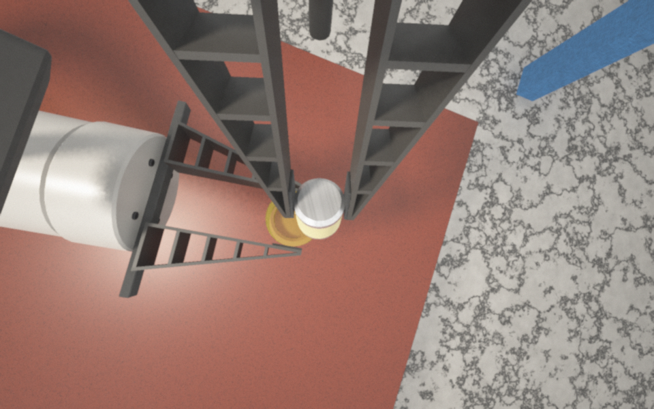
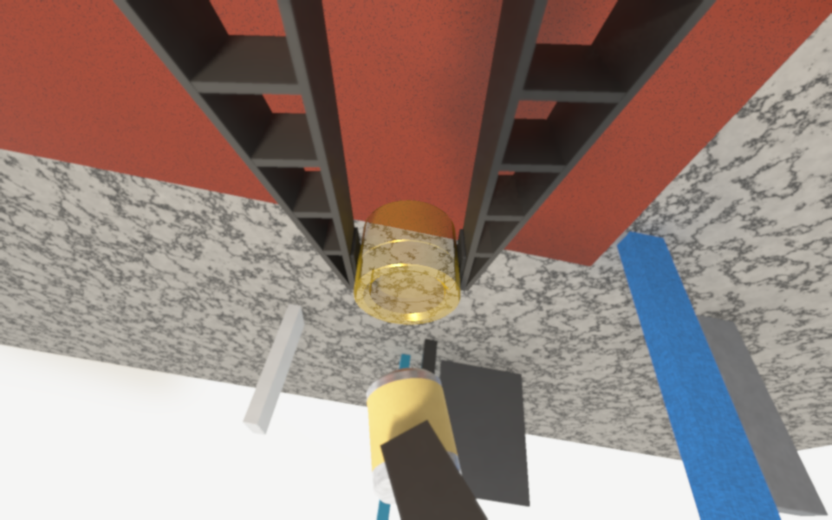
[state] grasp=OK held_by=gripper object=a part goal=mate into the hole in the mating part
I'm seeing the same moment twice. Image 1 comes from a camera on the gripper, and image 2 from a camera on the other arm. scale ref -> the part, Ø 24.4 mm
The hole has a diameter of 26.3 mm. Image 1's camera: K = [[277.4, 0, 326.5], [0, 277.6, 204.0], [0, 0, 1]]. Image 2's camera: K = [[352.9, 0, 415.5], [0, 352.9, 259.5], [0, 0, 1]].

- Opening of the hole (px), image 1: (293, 218)
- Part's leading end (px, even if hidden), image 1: (318, 219)
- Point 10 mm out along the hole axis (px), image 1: (293, 216)
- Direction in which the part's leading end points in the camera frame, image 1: [-0.04, 0.34, 0.94]
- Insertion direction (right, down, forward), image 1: [-0.12, 0.15, 0.98]
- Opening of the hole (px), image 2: (407, 298)
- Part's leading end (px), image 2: (403, 384)
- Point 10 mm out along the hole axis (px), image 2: (406, 324)
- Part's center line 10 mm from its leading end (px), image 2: (407, 414)
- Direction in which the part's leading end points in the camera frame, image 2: [-0.16, -0.68, 0.71]
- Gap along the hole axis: 24.1 mm
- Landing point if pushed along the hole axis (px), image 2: (405, 320)
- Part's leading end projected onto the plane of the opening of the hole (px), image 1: (315, 222)
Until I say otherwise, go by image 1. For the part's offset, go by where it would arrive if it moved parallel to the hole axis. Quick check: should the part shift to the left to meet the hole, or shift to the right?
It should shift to the left.
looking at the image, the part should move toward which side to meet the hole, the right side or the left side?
the left side
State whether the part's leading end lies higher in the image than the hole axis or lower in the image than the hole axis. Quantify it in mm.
Lower, 3.0 mm
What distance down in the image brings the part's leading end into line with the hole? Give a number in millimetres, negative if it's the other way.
-3.0
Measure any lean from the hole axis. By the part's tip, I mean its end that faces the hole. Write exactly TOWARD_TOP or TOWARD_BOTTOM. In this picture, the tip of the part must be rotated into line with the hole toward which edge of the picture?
TOWARD_TOP
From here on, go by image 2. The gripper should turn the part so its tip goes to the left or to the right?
So the tip goes to the right.
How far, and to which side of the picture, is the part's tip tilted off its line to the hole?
10° to the left
